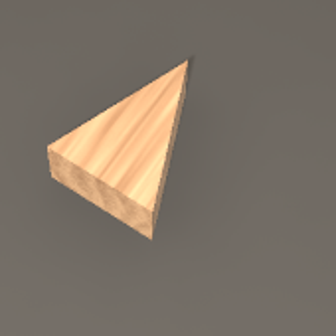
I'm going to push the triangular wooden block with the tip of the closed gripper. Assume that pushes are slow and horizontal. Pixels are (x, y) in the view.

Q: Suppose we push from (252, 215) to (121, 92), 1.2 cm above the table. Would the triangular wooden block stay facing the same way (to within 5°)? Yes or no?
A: No
